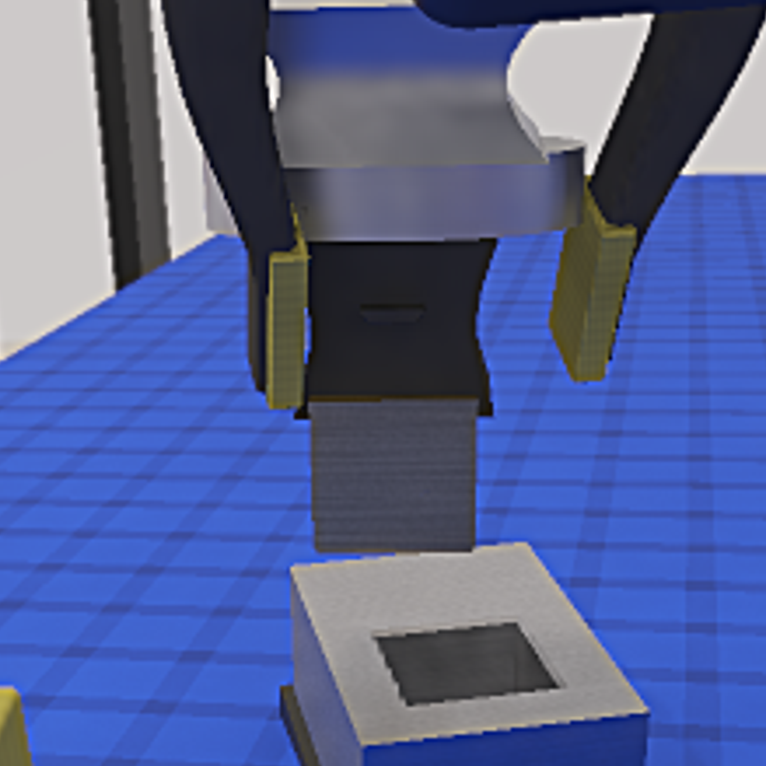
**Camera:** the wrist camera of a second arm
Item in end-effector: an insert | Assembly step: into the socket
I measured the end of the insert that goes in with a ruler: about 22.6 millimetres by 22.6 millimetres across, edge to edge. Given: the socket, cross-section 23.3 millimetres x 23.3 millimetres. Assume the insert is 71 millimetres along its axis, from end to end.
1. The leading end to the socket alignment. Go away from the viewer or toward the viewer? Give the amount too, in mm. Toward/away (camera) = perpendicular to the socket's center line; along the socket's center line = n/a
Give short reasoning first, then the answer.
Leading end at [394, 523], socket at [464, 658]
Gap along the axis ≈ 23.4 mm
Pushed straight in, it lands at [395, 664]
Its miss has a component of 6.4 px toward the viewer
Scale that way ≈ 3.09 px/mm
Offset = 6.4 / 3.09 = 2.1 mm
Answer: 2.1 mm away

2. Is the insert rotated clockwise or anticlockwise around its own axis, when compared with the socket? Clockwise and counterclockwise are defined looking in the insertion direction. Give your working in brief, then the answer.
Across its leading end, its midline runs from [321, 523] to [468, 522]
Matched to the socket, that would run from [322, 530] to [466, 515]
So it's rolled about 13° clockwise
Answer: clockwise

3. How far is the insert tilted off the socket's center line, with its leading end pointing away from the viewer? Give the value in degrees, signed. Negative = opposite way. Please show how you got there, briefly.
If it were straight, the insert would be seen about 67° from end-on
It's seen about 67° from end-on
Its rear end leans 67 - 67 = 0°
Answer: 0

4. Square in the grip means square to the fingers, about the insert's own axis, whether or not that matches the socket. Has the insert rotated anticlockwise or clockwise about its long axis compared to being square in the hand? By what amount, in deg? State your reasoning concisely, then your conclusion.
Across its leading end, its midline runs from [321, 523] to [468, 522]
Square in the fingers, that would run from [322, 530] to [466, 515]
So it's rolled about 13° clockwise
Answer: 13 deg clockwise
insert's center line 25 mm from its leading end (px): [394, 355]
